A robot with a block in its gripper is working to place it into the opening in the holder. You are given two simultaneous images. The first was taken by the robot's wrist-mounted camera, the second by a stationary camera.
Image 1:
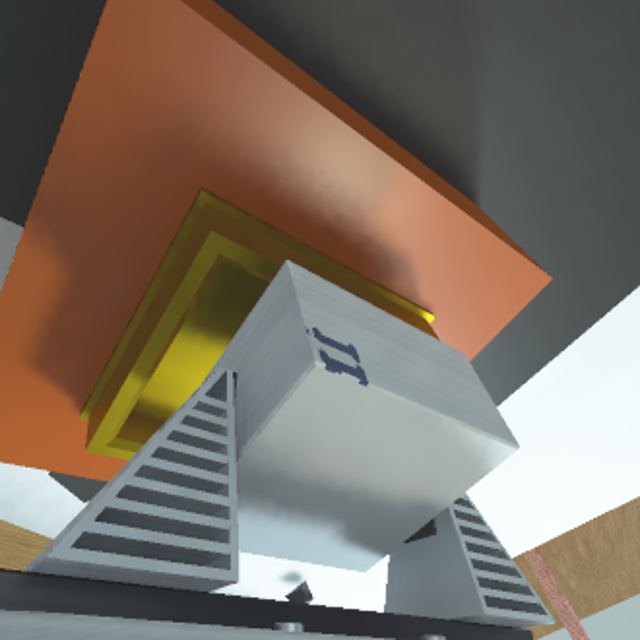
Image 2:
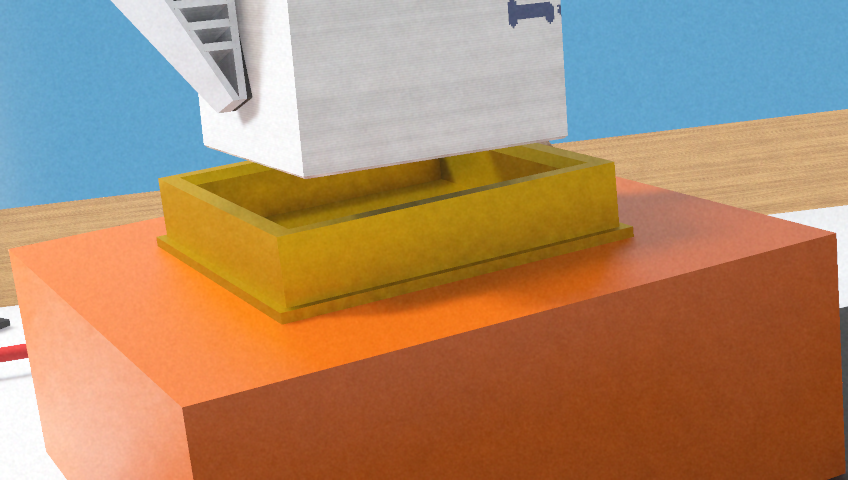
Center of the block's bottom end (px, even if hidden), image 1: [318, 389]
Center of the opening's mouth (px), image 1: [269, 398]
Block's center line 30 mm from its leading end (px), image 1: [343, 482]
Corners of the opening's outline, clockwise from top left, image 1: [222, 264], [417, 355], [298, 483], [114, 443]
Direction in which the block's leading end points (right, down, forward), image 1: [-0.20, -0.68, 0.71]
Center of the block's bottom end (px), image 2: [378, 143]
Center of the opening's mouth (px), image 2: [374, 170]
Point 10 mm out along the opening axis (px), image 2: [368, 124]
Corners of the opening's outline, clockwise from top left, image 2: [190, 177], [436, 127], [574, 163], [294, 225]
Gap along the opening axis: 8.7 mm
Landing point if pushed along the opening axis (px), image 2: [383, 184]
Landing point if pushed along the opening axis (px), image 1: [311, 367]

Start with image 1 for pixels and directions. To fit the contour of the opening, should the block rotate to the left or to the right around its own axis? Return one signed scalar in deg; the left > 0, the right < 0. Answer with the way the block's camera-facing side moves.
0

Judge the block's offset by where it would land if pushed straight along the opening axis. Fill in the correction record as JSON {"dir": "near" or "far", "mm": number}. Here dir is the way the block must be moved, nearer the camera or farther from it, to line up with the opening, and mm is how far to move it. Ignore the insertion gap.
{"dir": "far", "mm": 7.0}

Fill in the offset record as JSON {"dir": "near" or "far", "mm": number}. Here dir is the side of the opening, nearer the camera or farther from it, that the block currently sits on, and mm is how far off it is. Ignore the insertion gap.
{"dir": "near", "mm": 7.0}

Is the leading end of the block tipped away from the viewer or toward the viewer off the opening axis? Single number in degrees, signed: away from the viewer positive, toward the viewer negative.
1

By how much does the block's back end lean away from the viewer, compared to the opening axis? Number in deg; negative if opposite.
-1

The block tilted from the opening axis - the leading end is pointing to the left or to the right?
Right

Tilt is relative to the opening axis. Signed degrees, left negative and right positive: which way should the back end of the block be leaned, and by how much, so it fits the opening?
+3°

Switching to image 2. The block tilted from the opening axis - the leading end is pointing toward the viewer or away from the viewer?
Toward

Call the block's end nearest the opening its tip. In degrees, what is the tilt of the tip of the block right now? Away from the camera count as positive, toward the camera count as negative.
-2°

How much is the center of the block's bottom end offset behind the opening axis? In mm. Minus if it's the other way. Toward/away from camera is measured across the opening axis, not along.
-15.1

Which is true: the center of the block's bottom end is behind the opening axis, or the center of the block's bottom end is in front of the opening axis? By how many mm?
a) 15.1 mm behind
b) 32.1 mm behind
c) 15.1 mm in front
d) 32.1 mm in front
c
